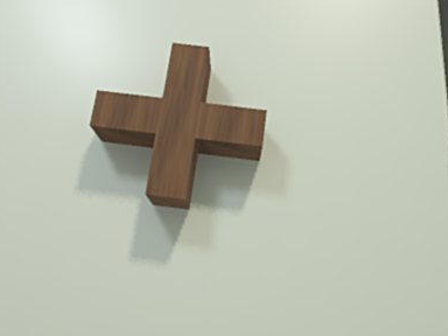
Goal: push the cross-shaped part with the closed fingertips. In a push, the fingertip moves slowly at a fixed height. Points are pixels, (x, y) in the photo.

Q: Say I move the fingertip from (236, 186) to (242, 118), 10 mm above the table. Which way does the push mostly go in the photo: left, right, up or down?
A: up

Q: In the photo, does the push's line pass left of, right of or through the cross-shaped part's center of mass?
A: Right of it

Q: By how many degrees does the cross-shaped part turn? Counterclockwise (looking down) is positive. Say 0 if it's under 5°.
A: 28
